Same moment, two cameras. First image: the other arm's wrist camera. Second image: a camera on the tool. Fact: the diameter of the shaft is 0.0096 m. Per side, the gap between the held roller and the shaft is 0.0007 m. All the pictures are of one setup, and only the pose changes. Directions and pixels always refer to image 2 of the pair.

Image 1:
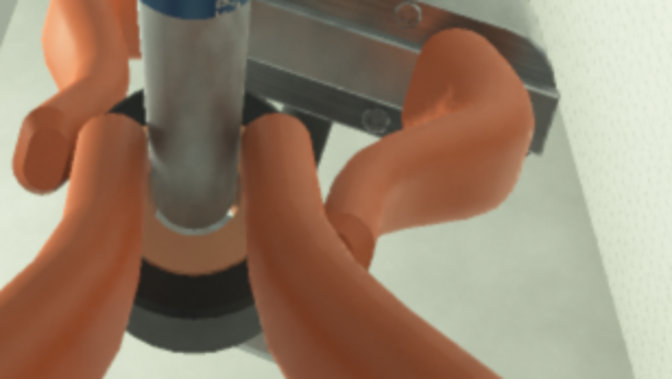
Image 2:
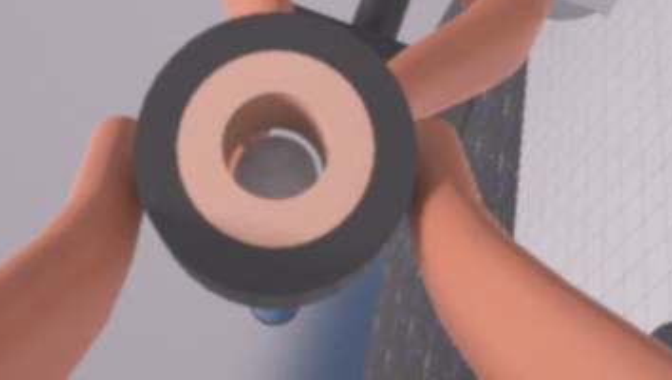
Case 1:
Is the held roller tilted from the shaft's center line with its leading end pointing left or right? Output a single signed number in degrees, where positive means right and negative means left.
0

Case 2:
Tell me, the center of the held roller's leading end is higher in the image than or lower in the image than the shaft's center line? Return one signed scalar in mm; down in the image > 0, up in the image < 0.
0.0

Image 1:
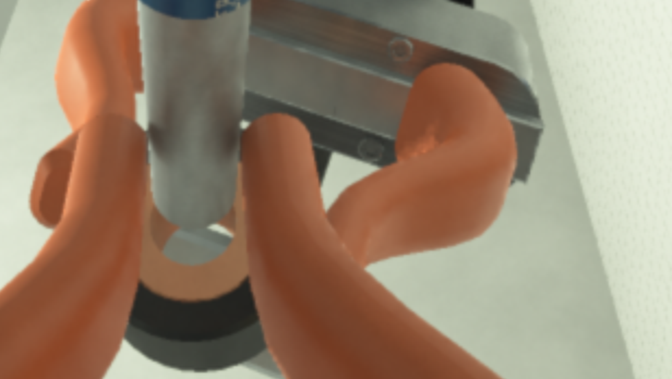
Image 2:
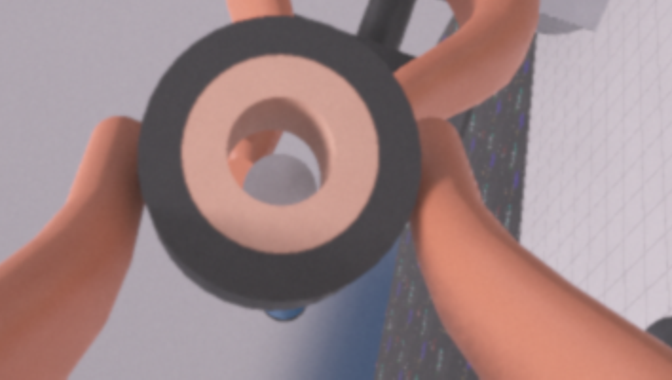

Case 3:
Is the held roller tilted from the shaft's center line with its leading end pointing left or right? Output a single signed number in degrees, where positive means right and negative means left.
-4

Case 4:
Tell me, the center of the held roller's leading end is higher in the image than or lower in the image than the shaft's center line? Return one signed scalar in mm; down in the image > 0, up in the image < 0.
1.4

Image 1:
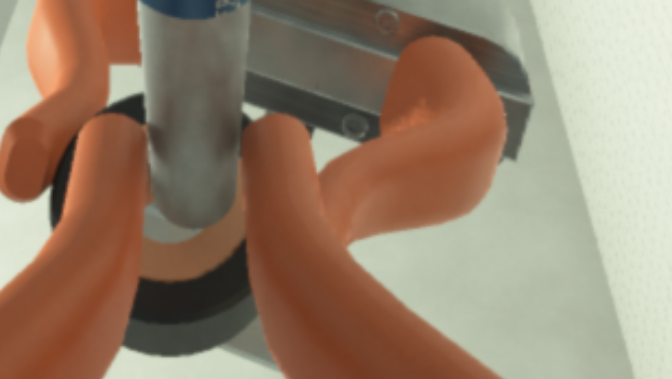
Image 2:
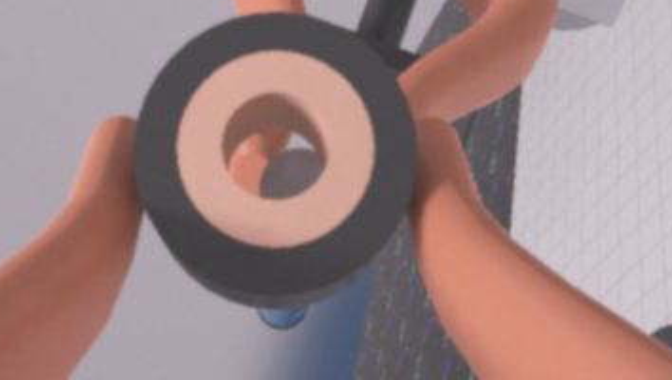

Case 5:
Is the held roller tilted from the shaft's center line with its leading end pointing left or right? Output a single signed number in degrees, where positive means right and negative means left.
0

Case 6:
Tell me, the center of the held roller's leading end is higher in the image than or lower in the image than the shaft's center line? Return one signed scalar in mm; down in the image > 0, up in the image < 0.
-0.3

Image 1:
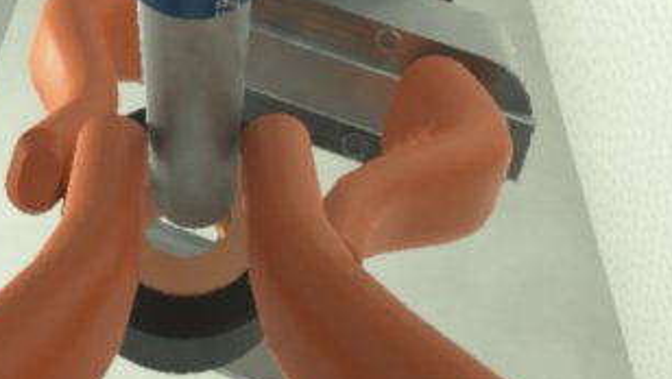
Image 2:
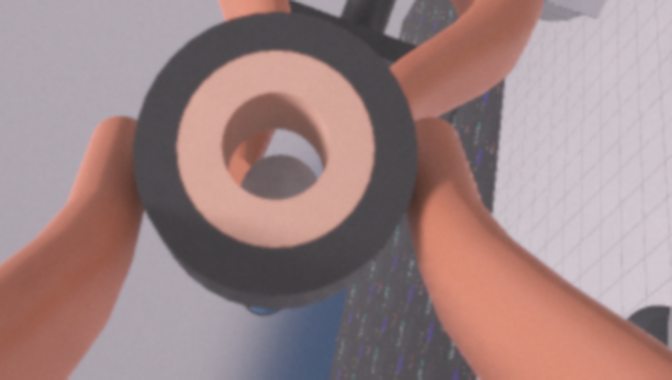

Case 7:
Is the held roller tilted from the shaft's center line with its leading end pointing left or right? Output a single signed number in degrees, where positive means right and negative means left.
1

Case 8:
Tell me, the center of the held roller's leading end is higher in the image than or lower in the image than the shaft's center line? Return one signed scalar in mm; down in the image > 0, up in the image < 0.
-1.5

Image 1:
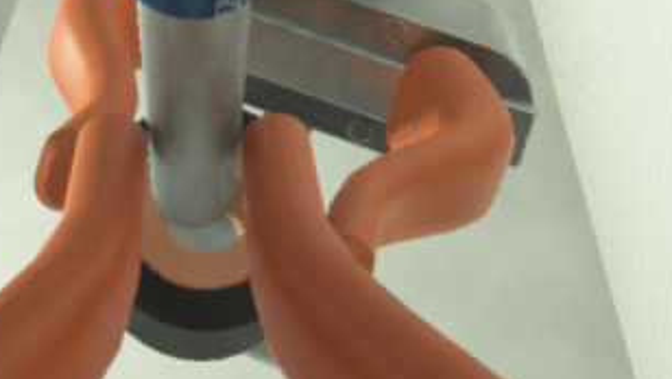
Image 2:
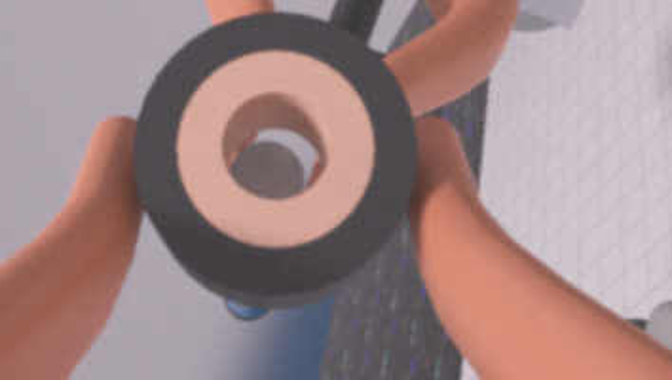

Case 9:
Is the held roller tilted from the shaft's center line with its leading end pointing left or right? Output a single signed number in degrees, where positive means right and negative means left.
2

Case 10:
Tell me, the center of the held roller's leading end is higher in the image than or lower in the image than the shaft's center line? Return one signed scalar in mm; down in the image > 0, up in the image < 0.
1.8

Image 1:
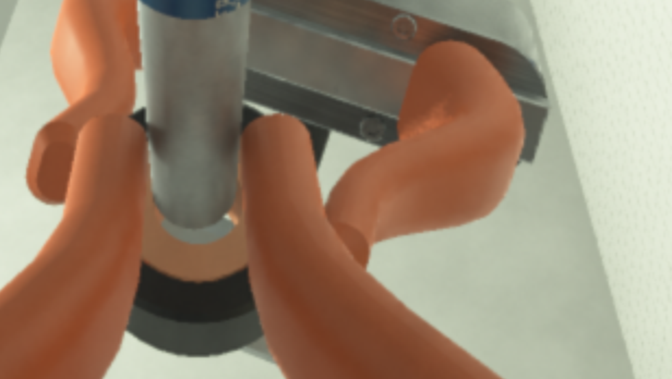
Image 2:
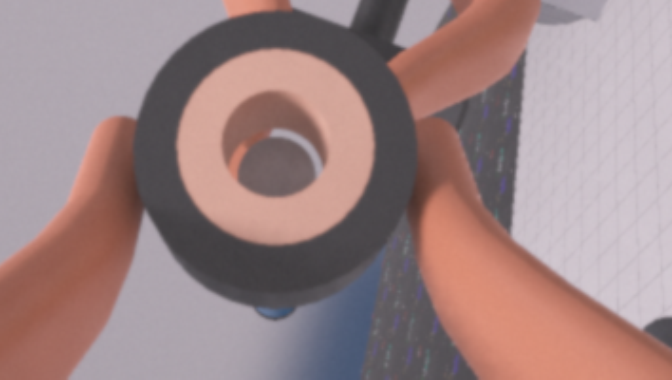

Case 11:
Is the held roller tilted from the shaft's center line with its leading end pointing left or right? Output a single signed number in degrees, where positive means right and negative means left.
0

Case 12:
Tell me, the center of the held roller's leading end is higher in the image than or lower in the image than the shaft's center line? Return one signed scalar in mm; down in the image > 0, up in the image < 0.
1.8
